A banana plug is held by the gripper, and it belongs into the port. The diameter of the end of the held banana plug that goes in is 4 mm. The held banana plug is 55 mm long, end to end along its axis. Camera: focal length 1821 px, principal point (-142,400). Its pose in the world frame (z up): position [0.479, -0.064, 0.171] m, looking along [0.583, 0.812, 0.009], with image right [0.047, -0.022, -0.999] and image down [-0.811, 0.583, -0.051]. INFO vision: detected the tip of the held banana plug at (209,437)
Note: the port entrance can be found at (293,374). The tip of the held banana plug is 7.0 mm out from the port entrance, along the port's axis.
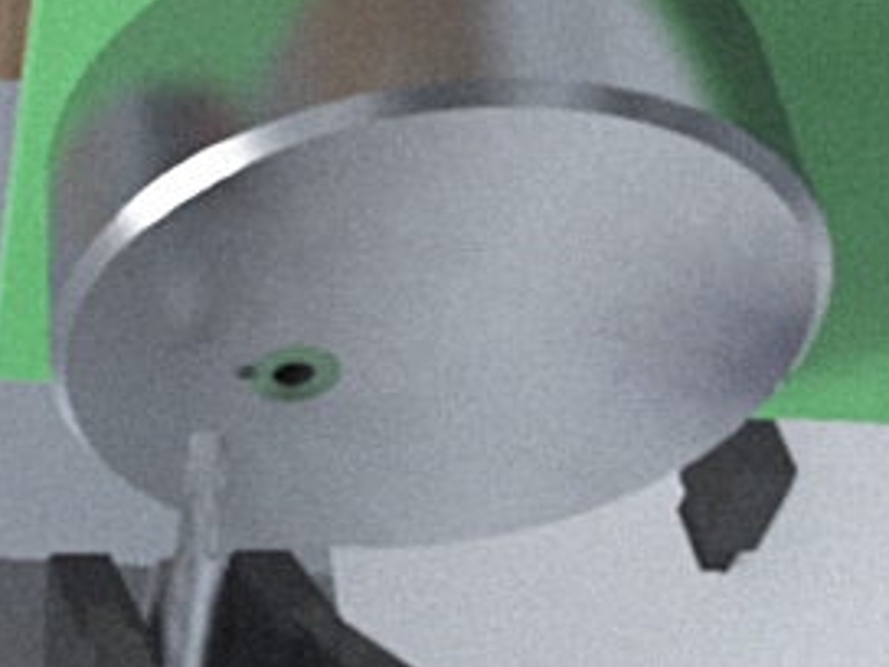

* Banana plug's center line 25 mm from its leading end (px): (184,638)
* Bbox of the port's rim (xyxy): [271, 361, 315, 386]
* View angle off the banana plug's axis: 54°
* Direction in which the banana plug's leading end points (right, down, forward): [0.21, -0.79, 0.57]
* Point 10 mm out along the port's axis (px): (302,450)
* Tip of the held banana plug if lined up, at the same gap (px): (299,426)
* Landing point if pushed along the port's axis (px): (205,385)

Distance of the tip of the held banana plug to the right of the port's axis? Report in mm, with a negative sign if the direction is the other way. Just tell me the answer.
-10

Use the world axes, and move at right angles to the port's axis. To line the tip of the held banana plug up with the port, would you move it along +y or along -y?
-y

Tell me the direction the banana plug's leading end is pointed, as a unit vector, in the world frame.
[0.99, 0.00, -0.16]

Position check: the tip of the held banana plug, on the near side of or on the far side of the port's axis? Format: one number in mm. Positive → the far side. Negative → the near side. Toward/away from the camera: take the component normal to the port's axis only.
1

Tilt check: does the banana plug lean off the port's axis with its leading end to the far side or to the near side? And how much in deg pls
Far side, 2°
